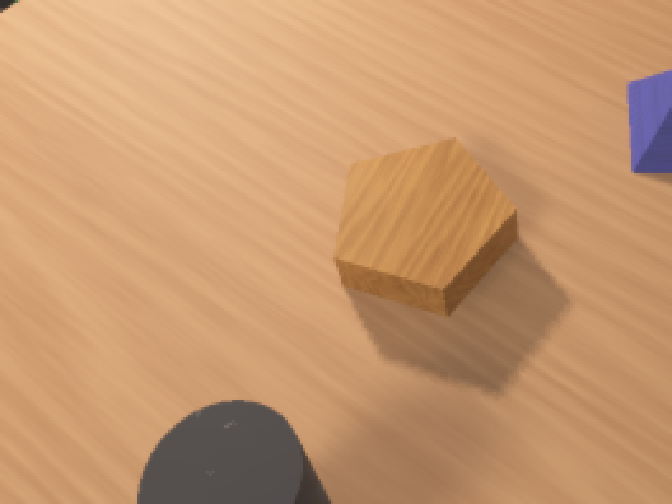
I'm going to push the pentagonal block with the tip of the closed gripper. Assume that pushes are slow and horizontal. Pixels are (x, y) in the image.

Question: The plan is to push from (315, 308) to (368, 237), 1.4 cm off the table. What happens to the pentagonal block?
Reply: It slides, and turns clockwise by about 15° (seen from above).
